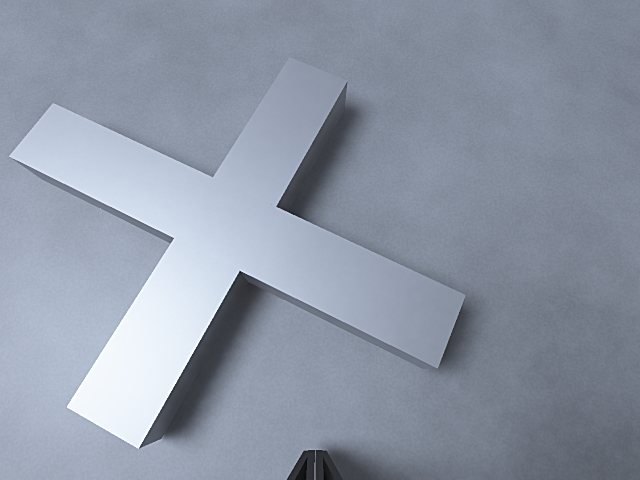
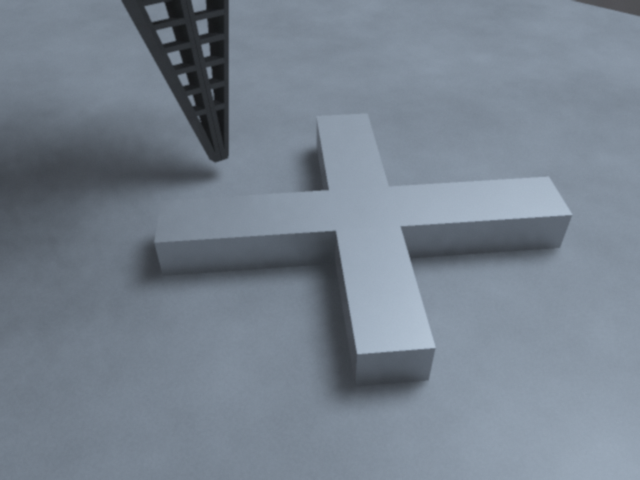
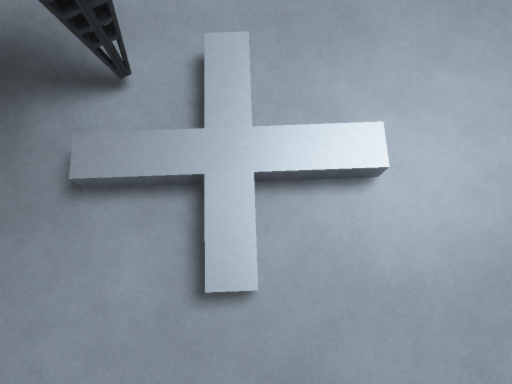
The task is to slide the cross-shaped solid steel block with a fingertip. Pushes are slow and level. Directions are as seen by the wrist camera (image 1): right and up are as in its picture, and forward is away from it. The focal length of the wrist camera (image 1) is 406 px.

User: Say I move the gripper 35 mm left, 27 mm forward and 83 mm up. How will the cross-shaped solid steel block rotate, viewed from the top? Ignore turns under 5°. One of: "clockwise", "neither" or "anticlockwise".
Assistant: neither
